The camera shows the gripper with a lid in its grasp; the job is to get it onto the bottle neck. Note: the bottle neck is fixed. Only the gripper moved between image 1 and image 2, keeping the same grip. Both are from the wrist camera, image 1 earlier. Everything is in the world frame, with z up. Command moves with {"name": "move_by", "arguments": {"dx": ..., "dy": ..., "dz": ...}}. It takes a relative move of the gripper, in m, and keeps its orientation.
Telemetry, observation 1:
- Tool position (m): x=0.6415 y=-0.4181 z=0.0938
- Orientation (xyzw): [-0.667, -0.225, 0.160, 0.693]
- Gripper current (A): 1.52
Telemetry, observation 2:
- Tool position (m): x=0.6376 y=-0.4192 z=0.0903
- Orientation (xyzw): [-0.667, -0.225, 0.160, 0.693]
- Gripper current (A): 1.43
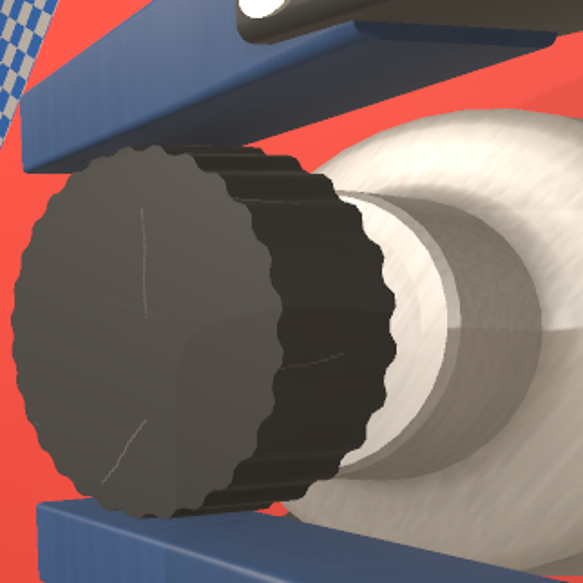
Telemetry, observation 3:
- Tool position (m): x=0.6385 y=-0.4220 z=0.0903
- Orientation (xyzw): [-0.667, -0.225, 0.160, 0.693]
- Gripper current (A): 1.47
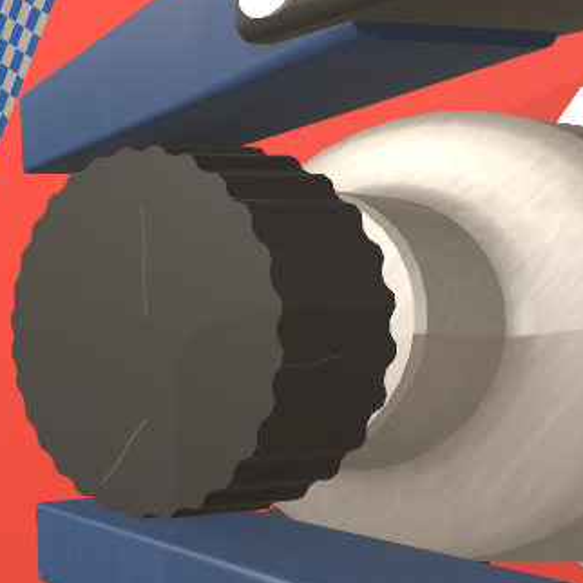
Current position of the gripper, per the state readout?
x=0.6385 y=-0.4220 z=0.0903

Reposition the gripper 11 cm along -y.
{"name": "move_by", "arguments": {"dx": 0.0000, "dy": -0.1100, "dz": 0.0000}}

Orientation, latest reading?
[-0.667, -0.225, 0.160, 0.693]

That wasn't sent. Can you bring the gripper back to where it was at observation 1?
{"name": "move_by", "arguments": {"dx": 0.0030, "dy": 0.0039, "dz": 0.0035}}
